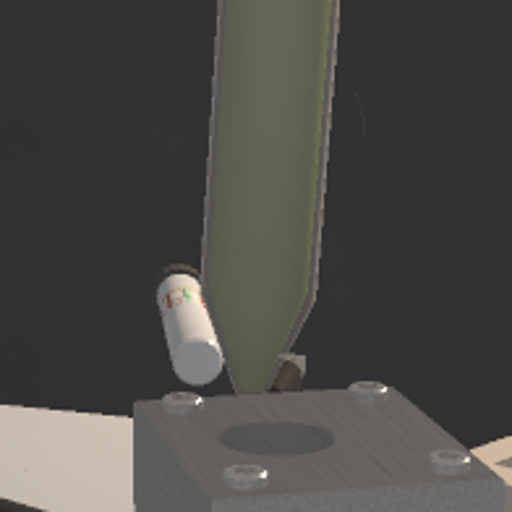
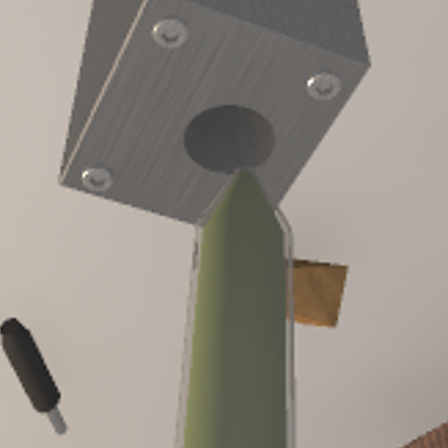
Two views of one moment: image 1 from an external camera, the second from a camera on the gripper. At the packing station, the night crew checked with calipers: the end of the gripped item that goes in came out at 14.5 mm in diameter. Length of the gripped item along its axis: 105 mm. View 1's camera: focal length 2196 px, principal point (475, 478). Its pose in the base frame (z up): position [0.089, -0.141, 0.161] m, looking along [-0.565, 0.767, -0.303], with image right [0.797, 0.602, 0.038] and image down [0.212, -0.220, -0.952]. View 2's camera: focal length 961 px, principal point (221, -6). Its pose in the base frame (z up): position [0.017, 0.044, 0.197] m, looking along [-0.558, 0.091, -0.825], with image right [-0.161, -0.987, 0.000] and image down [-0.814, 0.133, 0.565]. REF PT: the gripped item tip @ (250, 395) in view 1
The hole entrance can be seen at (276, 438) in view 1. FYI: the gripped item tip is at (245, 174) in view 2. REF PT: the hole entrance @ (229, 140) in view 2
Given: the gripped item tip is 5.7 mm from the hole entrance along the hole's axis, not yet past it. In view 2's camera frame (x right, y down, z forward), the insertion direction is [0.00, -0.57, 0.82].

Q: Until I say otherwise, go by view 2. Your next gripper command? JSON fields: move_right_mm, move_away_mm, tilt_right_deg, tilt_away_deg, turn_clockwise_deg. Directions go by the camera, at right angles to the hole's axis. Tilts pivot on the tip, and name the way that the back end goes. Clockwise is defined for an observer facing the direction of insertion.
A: {"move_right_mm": -2.5, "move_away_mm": -2.2, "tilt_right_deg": 3, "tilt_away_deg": 2, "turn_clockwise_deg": 0}
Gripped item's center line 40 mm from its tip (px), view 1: (273, 78)
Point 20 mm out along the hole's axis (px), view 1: (278, 285)
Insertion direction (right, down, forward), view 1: [-0.04, 0.95, 0.30]
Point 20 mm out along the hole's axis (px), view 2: (230, 234)
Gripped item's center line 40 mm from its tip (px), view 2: (237, 395)
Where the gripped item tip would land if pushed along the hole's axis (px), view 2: (245, 149)
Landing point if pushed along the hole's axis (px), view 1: (250, 437)
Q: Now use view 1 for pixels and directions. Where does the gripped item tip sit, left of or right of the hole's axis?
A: Left
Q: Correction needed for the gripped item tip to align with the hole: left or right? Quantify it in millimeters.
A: Right, 3.3 mm
